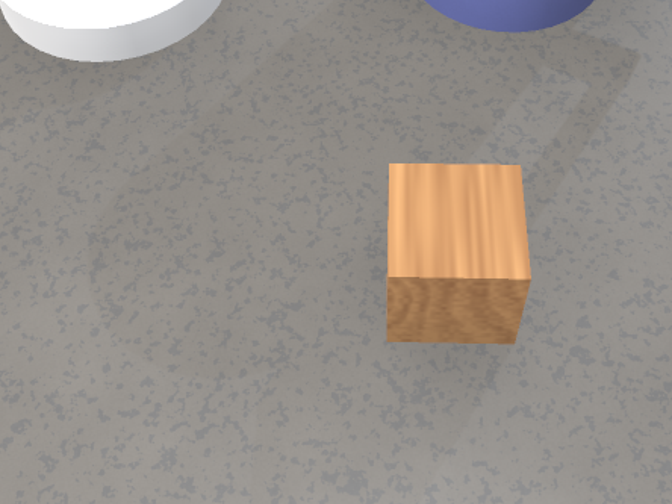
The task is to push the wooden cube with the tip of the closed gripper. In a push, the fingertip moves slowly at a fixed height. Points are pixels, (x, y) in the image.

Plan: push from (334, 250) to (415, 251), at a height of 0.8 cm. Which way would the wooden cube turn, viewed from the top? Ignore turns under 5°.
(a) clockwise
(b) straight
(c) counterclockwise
a

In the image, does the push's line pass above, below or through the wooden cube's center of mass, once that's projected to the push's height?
Above it

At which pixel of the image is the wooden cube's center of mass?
(452, 254)

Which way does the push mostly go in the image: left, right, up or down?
right
